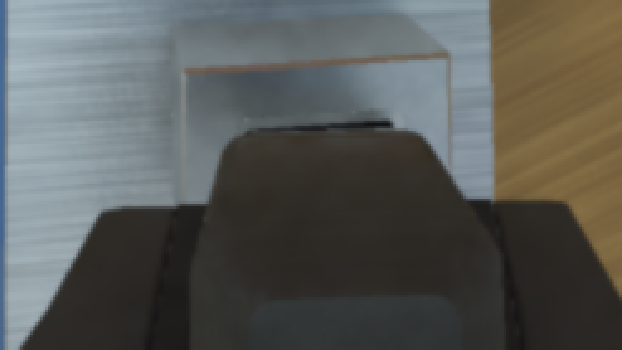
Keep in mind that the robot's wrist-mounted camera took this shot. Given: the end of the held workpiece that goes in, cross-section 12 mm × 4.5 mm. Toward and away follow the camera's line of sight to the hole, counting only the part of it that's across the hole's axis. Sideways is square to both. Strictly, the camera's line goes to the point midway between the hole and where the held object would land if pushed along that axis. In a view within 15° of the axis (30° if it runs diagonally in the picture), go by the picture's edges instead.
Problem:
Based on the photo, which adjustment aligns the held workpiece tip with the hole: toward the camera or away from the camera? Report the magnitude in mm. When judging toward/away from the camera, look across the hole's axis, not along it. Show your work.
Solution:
Tip at (321, 159), hole at (320, 155)
Gap along the axis ≈ 1.1 mm
Pushed straight in, it lands at (319, 154)
Its miss has a component of 0.7 px toward the camera
Scale that way ≈ 12.09 px/mm
Offset = 0.7 / 12.09 = 0.1 mm
Final answer: 0.1 mm away
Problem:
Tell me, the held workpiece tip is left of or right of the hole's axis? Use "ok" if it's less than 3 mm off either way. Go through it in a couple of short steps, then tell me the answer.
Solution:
Tip at (321, 159), hole at (320, 155)
Gap along the axis ≈ 1.1 mm
Pushed straight in, it lands at (319, 154)
Its miss has a component of 0.6 px left
Scale that way ≈ 12.49 px/mm
Offset = 0.6 / 12.49 = 0.0 mm
Final answer: ok
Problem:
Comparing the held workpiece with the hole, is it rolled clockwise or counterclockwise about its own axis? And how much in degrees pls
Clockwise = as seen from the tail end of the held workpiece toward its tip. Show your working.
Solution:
Across its tip, its midline runs from (247, 161) to (395, 157)
Matched to the hole, that would run from (247, 162) to (395, 156)
So it's rolled about 1° clockwise
Final answer: 1 deg clockwise
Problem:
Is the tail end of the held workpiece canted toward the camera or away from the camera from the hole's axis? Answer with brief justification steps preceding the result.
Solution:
If it were straight, the held workpiece would be seen about 20° from end-on
It's seen about 10° from end-on
Its tail end leans 20 - 10 = 10° toward the camera, so its tip points away from the camera
Final answer: toward
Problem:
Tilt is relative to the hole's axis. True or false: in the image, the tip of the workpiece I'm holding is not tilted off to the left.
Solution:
True
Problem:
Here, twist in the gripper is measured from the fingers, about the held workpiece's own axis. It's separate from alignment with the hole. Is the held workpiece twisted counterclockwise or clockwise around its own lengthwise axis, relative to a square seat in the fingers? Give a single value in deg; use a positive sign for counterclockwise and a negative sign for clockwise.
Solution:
0
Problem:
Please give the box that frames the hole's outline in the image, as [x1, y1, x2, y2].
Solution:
[244, 119, 394, 192]
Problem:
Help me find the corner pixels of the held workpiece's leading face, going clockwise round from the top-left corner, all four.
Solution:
(247, 131), (394, 128), (396, 186), (247, 190)
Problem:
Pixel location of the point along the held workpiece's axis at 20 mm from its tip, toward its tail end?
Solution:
(331, 217)
